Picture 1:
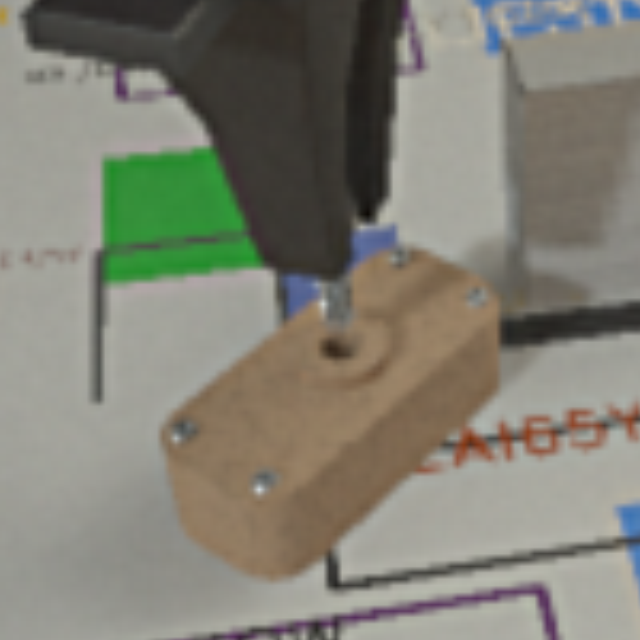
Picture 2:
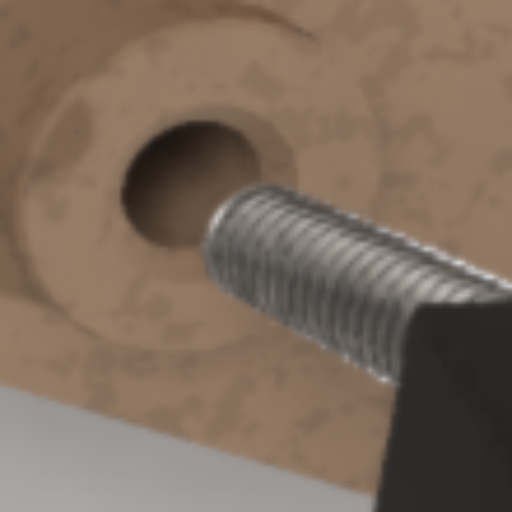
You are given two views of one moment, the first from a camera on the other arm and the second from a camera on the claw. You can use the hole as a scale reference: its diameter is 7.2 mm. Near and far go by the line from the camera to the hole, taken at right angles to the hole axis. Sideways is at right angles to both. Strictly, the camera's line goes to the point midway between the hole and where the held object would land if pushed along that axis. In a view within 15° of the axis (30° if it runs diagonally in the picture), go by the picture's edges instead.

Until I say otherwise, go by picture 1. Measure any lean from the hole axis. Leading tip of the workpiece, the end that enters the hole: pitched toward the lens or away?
Away
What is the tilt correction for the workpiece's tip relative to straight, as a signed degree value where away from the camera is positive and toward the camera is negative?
-13°
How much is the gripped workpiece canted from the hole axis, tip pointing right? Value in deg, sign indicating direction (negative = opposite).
-1
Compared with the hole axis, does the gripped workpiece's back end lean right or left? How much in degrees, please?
Right, 1°
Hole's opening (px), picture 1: (339, 341)
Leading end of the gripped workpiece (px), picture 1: (338, 318)
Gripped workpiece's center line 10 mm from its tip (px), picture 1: (335, 287)
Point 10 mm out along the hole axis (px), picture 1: (334, 302)
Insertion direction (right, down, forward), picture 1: [-0.04, 0.73, 0.68]
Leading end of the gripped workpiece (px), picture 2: (254, 238)
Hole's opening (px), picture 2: (200, 195)
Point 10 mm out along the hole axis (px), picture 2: (276, 279)
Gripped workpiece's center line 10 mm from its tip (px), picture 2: (388, 305)
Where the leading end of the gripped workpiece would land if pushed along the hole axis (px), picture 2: (207, 187)
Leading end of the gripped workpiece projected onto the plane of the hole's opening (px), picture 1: (341, 343)
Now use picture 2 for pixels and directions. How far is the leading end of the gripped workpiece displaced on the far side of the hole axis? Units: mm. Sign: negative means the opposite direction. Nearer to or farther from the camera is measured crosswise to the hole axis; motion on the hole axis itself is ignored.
-0.1
